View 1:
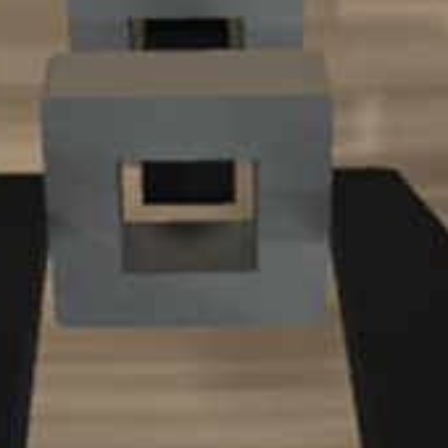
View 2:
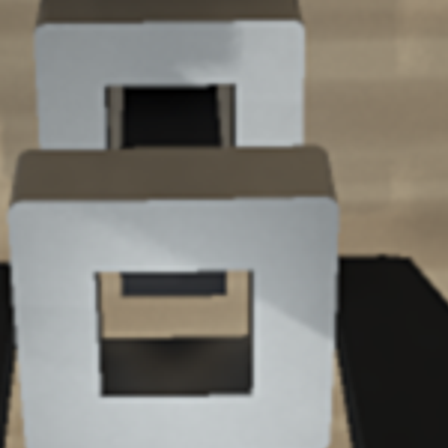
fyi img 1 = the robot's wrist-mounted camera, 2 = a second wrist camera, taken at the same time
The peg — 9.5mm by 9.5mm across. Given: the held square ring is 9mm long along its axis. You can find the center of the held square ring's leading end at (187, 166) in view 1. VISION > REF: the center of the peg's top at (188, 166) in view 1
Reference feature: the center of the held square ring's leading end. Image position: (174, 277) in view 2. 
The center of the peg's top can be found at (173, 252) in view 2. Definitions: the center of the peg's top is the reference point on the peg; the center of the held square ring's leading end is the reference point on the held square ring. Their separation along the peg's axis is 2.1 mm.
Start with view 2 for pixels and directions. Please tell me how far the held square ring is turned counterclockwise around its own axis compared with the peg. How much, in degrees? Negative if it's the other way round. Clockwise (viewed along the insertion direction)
0
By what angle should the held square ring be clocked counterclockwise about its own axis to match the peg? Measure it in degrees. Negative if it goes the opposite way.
0
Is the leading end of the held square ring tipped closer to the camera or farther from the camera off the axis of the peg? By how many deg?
0°
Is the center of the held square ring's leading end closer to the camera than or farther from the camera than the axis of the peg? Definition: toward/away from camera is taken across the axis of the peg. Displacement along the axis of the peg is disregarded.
farther
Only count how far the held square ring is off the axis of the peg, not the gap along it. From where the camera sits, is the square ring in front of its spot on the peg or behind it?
behind
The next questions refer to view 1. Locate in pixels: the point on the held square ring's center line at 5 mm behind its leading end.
(188, 194)
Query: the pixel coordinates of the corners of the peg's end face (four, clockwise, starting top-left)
(139, 126), (236, 125), (235, 204), (142, 206)
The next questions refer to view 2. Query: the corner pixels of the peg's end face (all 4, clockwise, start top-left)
(117, 207), (227, 205), (227, 296), (121, 297)
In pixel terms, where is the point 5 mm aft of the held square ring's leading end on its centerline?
(175, 308)
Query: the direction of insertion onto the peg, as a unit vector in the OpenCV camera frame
[-0.03, -0.29, 0.96]
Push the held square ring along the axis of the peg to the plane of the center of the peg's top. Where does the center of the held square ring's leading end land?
(174, 264)
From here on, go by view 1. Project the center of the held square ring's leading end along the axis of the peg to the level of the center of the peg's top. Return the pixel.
(187, 155)
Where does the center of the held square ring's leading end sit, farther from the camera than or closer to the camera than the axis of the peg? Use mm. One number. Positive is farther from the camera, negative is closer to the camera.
-1.3
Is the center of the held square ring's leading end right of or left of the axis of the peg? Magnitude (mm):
0.1 mm left
